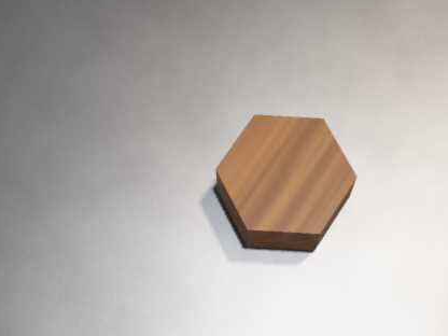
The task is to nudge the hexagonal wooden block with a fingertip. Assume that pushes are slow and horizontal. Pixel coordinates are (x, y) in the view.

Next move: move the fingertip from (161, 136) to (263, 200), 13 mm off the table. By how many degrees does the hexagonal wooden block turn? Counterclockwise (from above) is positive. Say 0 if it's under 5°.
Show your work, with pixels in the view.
In the view, it goes mostly right.
The center of mass is at (284, 183).
The push's line passes below the center of mass.
Pushing right, below the center of mass, turns it counterclockwise.
Answer: 32
